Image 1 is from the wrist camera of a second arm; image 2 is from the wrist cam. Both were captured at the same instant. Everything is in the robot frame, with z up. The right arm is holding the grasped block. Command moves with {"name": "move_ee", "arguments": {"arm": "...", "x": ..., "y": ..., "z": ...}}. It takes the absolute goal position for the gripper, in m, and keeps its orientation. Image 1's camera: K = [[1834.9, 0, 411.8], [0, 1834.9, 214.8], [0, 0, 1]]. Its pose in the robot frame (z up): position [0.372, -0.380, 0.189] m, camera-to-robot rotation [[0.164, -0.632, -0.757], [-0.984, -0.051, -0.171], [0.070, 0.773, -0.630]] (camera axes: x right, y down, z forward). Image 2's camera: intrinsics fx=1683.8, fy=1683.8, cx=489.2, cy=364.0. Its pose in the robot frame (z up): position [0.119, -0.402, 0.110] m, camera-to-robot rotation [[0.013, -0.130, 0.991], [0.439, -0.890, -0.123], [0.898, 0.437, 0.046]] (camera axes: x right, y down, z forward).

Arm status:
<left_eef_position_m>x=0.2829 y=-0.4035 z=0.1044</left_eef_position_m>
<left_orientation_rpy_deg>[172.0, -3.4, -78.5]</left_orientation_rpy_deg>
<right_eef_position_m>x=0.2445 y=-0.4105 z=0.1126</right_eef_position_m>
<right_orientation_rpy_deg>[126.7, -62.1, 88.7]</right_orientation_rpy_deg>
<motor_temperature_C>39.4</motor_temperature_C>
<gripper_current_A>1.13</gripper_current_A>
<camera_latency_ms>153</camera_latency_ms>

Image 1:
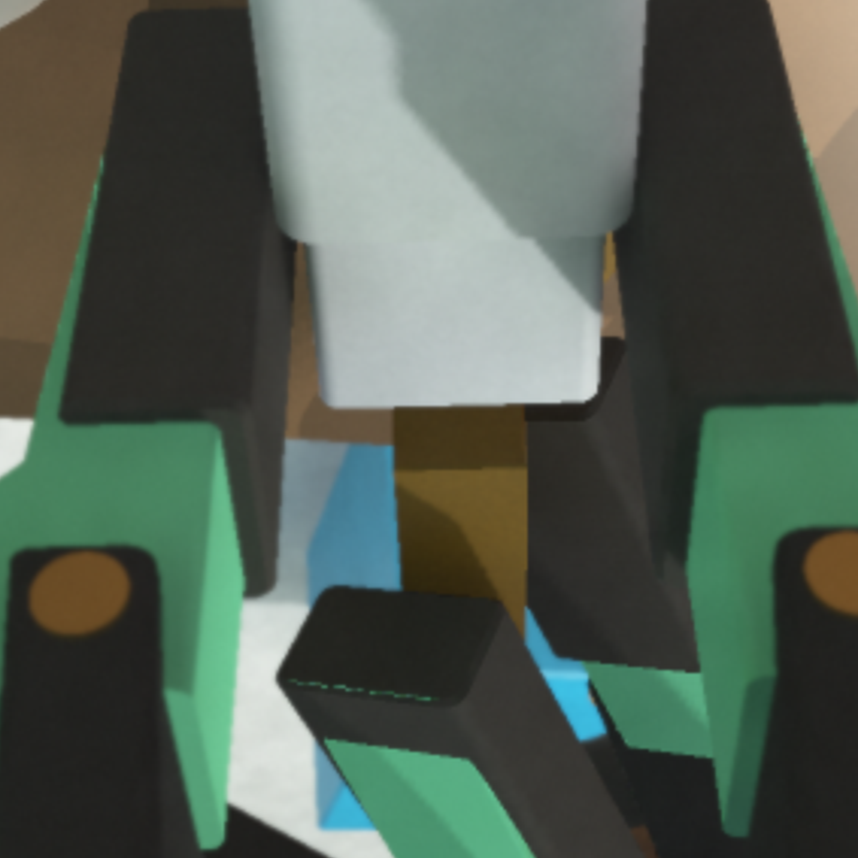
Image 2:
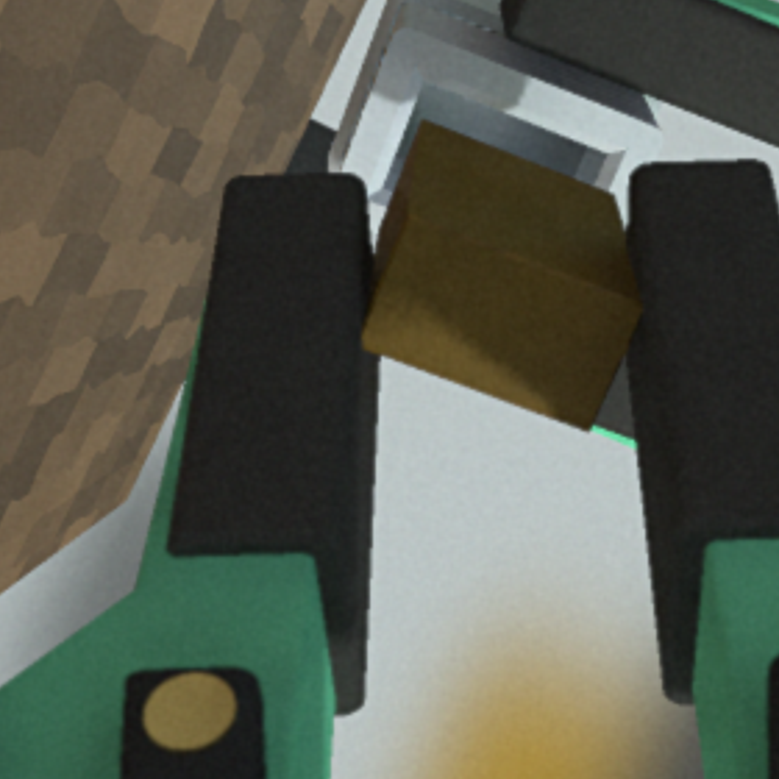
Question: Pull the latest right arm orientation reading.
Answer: [126.7, -62.1, 88.7]
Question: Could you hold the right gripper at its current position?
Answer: {"name": "move_ee", "arguments": {"arm": "right", "x": 0.2445, "y": -0.4105, "z": 0.1126}}
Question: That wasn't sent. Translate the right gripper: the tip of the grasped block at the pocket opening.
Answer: {"name": "move_ee", "arguments": {"arm": "right", "x": 0.2565, "y": -0.4082, "z": 0.1112}}
